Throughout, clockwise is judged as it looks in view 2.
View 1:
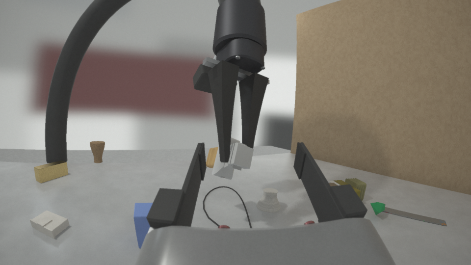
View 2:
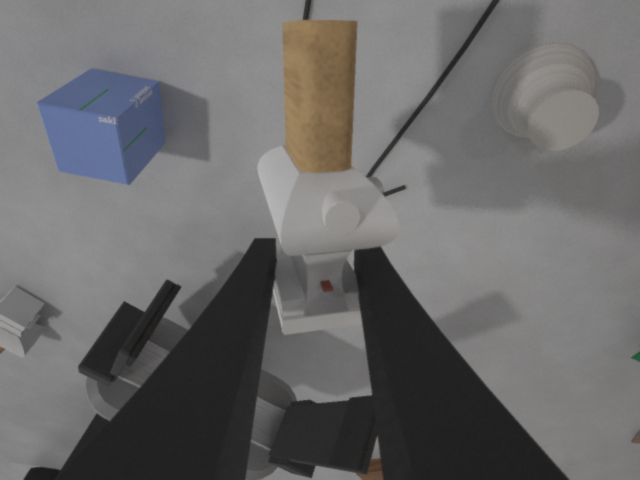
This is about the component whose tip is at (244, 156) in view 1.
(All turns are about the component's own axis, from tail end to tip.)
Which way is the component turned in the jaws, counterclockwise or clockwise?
counterclockwise
